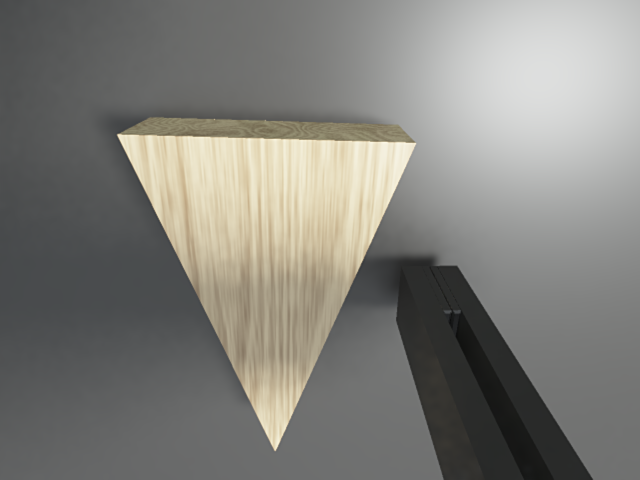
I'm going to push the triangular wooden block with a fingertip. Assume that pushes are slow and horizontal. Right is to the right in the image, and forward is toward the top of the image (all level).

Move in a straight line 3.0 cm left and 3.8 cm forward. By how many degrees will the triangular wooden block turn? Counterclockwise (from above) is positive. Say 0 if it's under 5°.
30

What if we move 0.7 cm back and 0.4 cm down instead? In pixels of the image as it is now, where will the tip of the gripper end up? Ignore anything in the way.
(419, 306)

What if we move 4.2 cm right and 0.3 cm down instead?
(567, 285)

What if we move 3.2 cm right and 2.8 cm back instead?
(516, 367)

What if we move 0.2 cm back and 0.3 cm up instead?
(425, 303)
